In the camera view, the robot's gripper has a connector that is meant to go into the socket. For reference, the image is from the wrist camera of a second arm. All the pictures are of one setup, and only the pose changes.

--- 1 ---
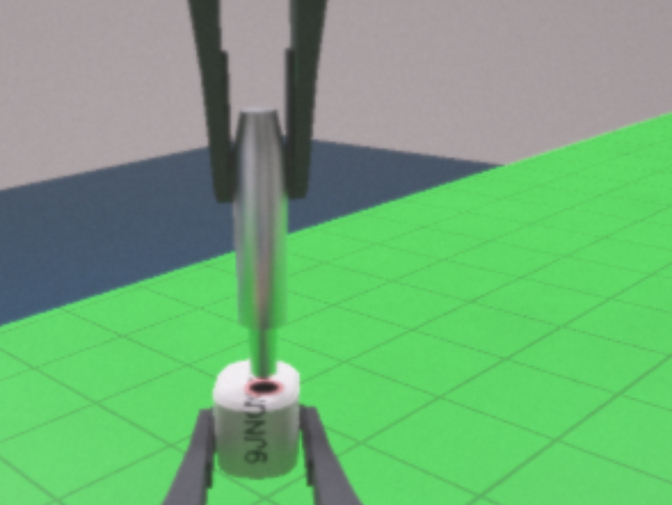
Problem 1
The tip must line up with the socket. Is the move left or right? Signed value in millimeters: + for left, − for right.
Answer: 0
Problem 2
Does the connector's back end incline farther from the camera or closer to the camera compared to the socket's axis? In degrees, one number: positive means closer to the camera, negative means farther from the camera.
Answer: 0
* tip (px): [263, 375]

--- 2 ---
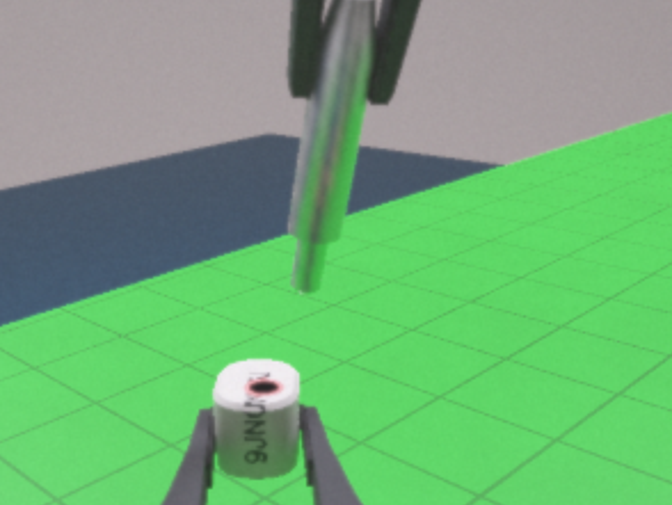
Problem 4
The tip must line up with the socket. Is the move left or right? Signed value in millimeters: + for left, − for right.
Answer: +8
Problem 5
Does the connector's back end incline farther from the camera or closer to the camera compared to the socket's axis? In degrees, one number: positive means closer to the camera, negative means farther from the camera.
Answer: +9
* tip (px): [304, 289]
